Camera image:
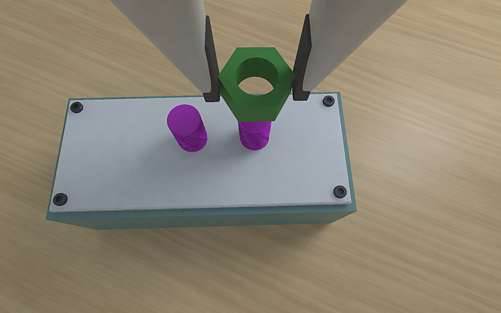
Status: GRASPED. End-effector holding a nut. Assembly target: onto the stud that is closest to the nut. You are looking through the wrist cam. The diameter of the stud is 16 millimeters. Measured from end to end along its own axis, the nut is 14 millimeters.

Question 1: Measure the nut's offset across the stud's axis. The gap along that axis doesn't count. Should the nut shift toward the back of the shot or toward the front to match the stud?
Toward the front
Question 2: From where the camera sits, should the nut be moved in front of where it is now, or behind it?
in front
